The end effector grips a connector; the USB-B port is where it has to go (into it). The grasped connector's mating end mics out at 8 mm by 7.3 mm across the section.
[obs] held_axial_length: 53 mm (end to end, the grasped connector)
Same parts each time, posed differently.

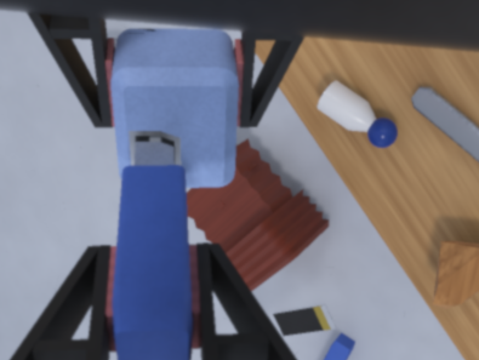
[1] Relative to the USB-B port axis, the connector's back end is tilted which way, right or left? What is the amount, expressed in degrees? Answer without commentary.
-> 1° right
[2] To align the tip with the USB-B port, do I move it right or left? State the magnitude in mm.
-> 0 mm
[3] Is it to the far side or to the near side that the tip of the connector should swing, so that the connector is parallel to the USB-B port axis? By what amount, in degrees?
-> 3° to the near side
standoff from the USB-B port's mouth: 2 mm

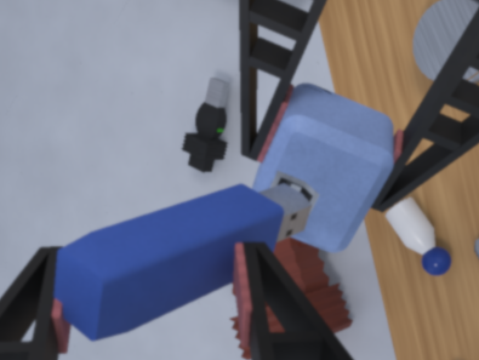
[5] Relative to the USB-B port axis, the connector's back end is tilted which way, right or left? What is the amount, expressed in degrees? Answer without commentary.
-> 32° left
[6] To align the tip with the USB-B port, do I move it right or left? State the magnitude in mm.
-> 1 mm left
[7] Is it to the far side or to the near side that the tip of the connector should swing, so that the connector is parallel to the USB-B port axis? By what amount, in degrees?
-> 8° to the near side
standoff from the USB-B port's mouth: 8 mm

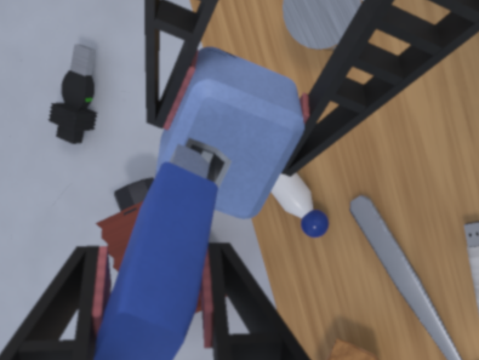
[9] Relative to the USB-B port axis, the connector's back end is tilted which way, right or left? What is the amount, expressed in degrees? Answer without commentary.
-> 5° left
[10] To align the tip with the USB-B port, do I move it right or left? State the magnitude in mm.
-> 3 mm right
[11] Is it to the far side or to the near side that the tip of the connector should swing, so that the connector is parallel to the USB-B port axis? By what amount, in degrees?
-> 2° to the near side
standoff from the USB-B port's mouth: 3 mm

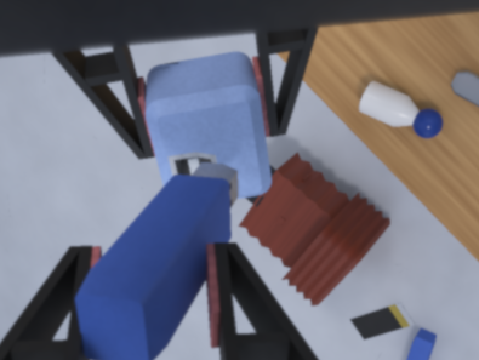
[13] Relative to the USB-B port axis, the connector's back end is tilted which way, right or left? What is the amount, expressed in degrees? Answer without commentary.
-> 19° left
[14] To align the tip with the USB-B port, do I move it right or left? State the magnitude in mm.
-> 5 mm left
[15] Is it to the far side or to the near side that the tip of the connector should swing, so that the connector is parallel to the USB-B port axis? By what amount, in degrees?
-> 11° to the near side
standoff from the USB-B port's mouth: 11 mm

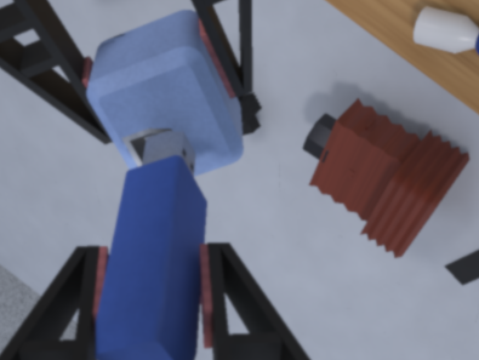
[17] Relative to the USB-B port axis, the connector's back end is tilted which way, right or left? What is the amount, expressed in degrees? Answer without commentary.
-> 3° left
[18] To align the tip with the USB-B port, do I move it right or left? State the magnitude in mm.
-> 3 mm left
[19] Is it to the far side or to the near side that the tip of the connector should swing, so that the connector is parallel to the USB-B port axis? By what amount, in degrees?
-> 3° to the far side
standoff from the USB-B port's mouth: 3 mm

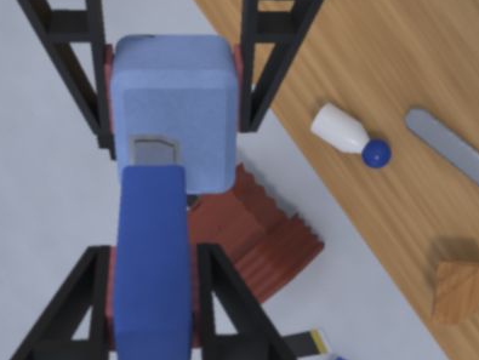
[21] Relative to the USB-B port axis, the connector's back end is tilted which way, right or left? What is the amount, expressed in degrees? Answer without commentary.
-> 0°
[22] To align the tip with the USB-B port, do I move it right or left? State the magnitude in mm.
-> 0 mm
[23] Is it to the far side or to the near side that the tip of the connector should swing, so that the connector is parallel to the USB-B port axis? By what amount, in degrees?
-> 0°
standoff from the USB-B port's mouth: 0 mm
